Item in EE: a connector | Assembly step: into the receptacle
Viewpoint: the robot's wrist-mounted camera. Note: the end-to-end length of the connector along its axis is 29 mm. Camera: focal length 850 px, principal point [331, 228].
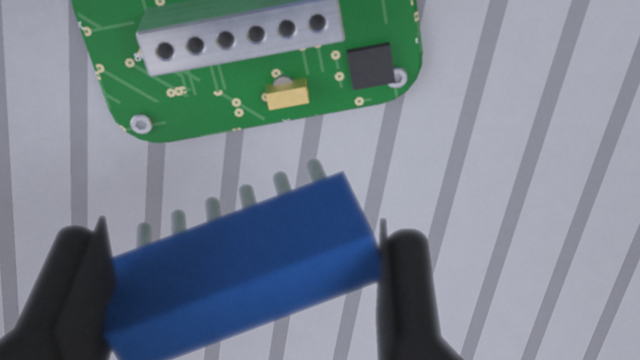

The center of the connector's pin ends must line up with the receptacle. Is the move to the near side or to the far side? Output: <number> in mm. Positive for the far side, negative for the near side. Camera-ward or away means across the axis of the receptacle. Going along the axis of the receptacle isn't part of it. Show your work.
Leading end at [229, 197], receptacle at [241, 37]
Gap along the axis ≈ 30.7 mm
Pushed straight in, it lands at [238, 103]
Its miss has a component of 65.5 px to the far side
Scale that way ≈ 5.6 px/mm
Offset = 65.5 / 5.6 = 11.7 mm
So: -11.7
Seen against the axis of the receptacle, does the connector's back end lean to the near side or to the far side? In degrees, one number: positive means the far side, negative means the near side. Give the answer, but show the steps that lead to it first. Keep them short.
If it were straight, the connector would be seen about 32° from end-on
It's seen about 25° from end-on
Its back end leans 32 - 25 = 7° to the near side, so its leading end points to the far side
So: -7
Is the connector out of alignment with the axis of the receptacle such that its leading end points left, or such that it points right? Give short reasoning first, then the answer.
Leading end at [229, 197]
20 mm back along its center line: [241, 267]
If it were straight, that would be at [220, 283]
The difference has a component of 19.5 px right
At about 8.36 px/mm, that's 19.5 / 8.36 = 2.3 mm
Its back end leans asin(2.3 / 20) = 7° that way, so its leading end points left
So: left
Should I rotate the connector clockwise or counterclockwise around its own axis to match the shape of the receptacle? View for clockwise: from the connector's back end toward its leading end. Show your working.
Across its leading end, its midline runs from [139, 230] to [318, 163]
Matched to the receptacle, that would run from [135, 220] to [321, 174]
So it's rolled about 7° counterclockwise
So: clockwise
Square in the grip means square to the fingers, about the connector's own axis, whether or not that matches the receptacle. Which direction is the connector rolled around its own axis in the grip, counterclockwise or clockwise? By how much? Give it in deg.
counterclockwise, 18°
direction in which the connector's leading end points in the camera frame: [-0.18, -0.46, 0.87]
